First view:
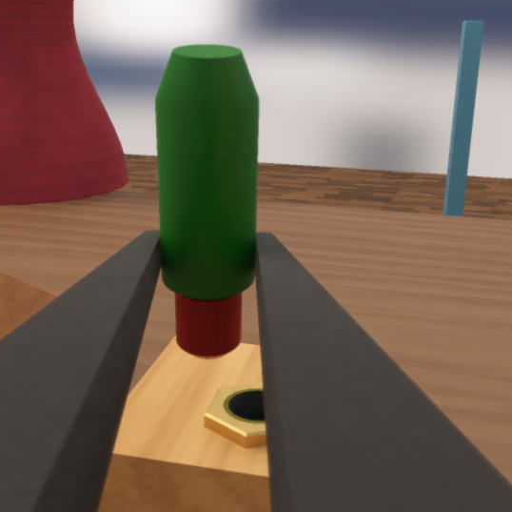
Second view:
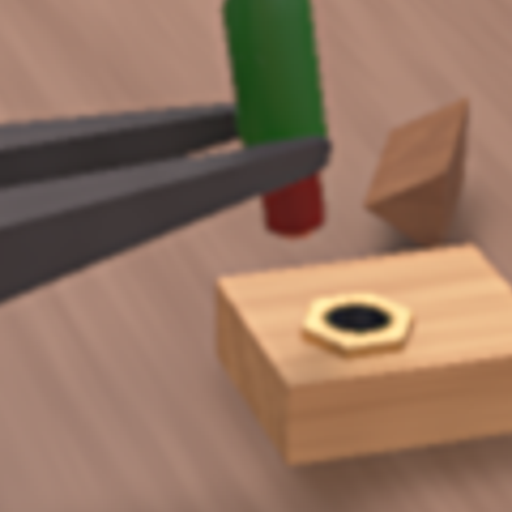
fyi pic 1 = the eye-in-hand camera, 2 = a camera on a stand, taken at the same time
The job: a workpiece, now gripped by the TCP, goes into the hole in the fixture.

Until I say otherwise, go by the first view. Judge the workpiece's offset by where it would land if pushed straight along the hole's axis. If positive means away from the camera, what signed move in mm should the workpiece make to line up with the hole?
+7.7 mm
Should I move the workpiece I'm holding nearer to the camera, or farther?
I should move it farther.
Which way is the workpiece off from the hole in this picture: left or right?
left
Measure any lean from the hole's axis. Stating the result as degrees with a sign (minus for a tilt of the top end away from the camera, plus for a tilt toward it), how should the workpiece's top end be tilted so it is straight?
-9°
